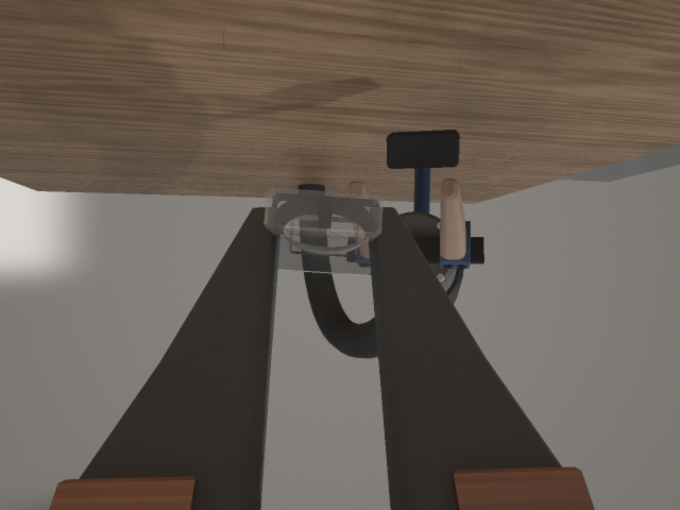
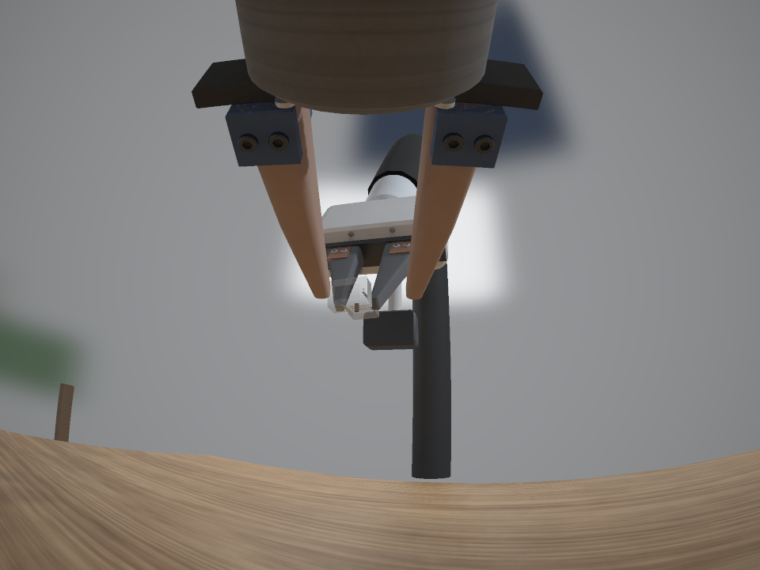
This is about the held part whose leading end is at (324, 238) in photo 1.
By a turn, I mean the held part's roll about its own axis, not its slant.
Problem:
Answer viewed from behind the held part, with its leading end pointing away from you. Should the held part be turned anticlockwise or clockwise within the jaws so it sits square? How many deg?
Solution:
4° anticlockwise
